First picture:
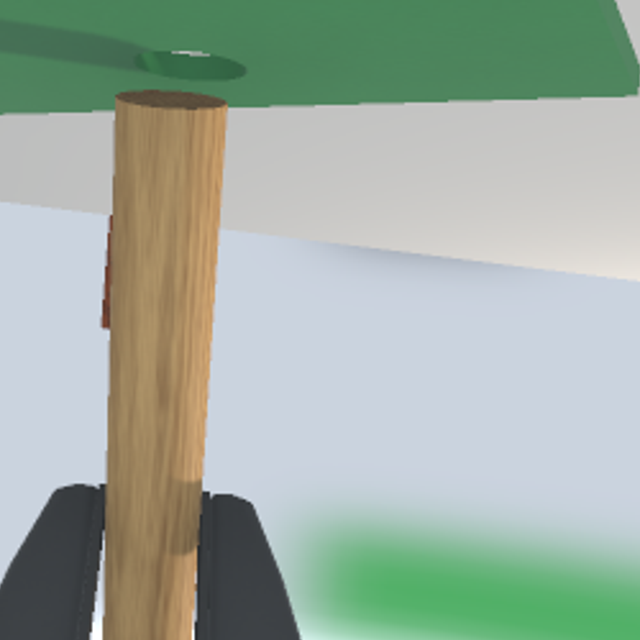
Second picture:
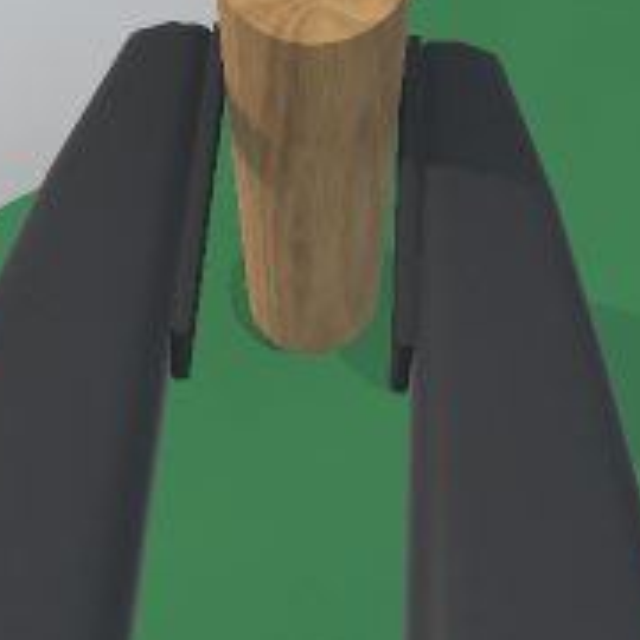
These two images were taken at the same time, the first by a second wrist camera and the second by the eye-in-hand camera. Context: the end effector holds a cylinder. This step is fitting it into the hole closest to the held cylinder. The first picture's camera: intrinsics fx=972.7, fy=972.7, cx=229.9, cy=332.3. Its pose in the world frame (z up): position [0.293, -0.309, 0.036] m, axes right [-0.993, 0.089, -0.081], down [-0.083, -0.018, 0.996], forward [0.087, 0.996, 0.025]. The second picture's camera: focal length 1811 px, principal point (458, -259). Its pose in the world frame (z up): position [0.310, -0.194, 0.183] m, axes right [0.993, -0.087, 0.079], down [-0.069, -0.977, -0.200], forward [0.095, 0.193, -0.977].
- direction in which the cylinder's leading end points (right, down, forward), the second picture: [-0.07, 0.54, 0.84]
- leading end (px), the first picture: (171, 99)
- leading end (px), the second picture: (313, 288)
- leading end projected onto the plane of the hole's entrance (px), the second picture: (313, 284)
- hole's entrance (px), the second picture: (296, 284)
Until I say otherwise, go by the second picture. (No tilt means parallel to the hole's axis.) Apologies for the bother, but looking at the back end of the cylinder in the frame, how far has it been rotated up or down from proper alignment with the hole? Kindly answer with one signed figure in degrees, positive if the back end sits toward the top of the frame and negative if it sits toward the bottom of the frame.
+21°
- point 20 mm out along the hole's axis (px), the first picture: (174, 260)
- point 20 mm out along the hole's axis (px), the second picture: (294, 307)
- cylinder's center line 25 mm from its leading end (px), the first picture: (161, 324)
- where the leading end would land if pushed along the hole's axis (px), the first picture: (174, 65)
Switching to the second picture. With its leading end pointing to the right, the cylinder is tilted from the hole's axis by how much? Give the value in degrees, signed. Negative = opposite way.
0
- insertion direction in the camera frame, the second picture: [-0.08, 0.20, 0.98]
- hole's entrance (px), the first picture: (189, 66)
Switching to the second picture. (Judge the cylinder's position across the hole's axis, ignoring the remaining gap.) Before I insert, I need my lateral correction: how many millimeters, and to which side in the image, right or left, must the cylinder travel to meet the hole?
2 mm, left
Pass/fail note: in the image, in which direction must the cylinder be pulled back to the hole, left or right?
Left
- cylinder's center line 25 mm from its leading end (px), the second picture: (314, 198)
